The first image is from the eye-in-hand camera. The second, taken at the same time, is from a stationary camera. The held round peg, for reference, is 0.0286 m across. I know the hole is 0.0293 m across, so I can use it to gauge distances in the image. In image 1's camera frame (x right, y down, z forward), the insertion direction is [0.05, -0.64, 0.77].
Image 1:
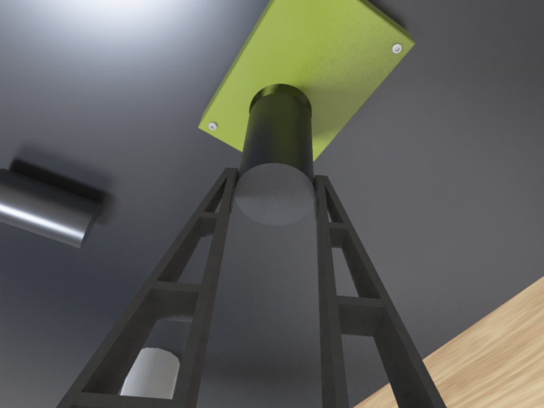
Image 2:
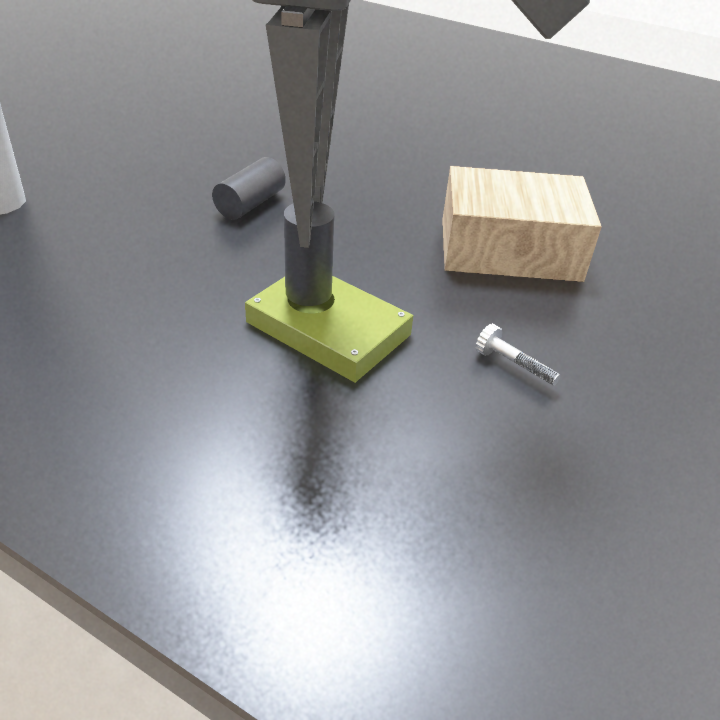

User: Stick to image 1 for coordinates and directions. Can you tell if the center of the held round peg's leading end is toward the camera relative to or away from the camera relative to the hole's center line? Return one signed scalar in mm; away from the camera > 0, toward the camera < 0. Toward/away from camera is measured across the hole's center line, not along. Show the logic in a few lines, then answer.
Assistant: Image 1: tip at [279, 121], hole at [280, 113]
Image 2: tip at [308, 291], hole at [311, 298]
Let g be the gap along the axis, d the offset away from image 1's camera, and s the offset to the right in image 1
s ≈ 0.0 mm
In image 1 it looks 3.8 mm out along the axis: 0.46 g + 0.89 d = 3.8
In image 2 it looks 4.3 mm out along the axis: 0.8 g + 0.1 d - 0.59 s = 4.3
Solving: g = 5.2 mm, d = 1.6 mm
Answer: 1.6

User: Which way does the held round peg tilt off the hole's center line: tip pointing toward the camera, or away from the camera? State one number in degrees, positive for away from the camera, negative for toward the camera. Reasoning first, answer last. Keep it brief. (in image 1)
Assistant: If it were straight, the held round peg would be seen about 29° from end-on
It's seen about 29° from end-on
Its back end leans 29 - 29 = 0°
Answer: 0

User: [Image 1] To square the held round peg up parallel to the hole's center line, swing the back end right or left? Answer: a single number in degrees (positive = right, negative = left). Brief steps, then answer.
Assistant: Tip at [279, 121]
50 mm back along its center line: [275, 188]
If it were straight, that would be at [275, 188]
The difference has a component of 0.0 px left
At about 2.73 px/mm, that's 0.0 / 2.73 = 0.0 mm
Its back end leans asin(0.0 / 50) = 0° that way
Answer: 0
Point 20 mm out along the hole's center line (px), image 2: [311, 272]
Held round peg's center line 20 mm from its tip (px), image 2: [308, 264]
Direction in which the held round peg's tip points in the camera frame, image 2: [-0.05, 0.75, 0.66]
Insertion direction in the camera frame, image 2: [-0.05, 0.75, 0.66]
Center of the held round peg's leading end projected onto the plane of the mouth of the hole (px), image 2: [308, 298]
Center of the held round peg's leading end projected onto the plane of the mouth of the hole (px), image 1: [280, 116]
